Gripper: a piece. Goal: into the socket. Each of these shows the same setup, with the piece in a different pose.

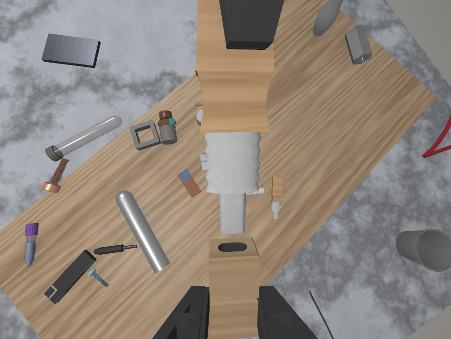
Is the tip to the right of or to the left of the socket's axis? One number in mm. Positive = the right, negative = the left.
0

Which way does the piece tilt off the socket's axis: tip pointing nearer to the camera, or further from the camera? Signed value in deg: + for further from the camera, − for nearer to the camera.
0

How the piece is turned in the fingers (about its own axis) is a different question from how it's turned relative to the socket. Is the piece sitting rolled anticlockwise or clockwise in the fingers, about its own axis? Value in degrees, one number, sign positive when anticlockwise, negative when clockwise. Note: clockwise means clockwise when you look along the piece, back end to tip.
0

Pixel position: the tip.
[232, 231]

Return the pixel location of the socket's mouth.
[232, 246]

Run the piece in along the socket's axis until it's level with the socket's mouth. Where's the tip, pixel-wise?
[232, 246]

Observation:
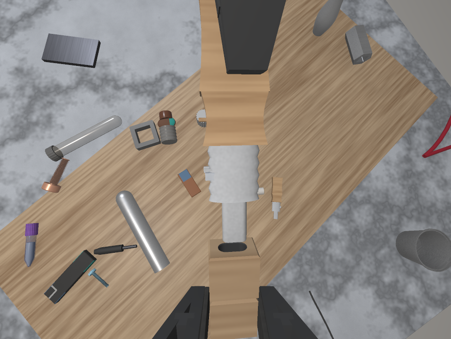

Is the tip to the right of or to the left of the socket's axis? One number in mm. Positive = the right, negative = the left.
0

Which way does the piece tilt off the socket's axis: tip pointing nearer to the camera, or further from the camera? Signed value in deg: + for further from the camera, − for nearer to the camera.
-5

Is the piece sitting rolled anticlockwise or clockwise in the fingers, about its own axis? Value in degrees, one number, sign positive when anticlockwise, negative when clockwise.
0

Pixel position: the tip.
[234, 239]

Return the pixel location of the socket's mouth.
[232, 246]

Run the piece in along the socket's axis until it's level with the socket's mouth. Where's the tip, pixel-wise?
[234, 243]

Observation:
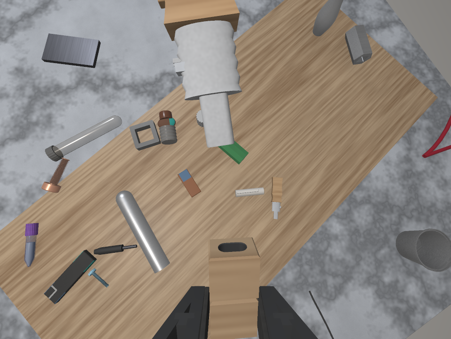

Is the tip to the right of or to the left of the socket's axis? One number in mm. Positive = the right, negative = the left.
-3

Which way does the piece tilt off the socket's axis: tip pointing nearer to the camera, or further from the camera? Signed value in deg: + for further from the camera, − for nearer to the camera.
-6

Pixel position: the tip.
[220, 145]

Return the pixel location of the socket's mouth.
[232, 246]

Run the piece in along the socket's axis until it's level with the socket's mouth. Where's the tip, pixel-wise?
[221, 246]

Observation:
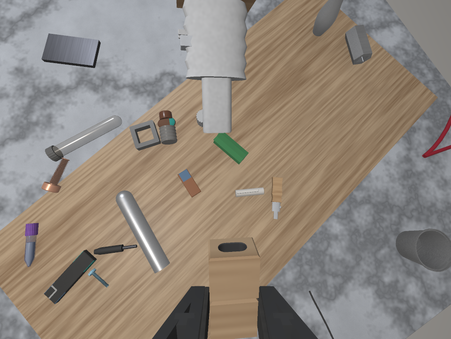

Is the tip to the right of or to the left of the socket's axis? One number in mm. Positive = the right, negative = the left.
-3

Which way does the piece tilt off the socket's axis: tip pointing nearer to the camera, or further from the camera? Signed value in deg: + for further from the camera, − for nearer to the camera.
-1

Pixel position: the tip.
[217, 132]

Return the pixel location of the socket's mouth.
[232, 246]

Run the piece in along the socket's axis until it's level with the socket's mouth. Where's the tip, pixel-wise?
[218, 248]
